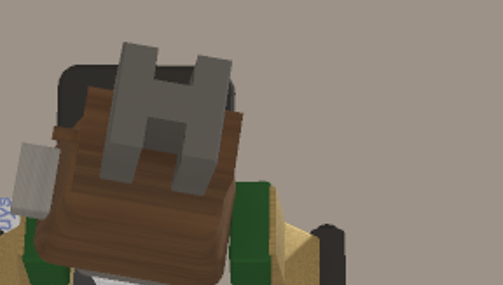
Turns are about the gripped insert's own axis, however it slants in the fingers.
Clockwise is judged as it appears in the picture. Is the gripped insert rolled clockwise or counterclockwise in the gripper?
clockwise

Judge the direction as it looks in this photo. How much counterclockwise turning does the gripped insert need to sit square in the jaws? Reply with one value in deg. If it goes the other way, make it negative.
7
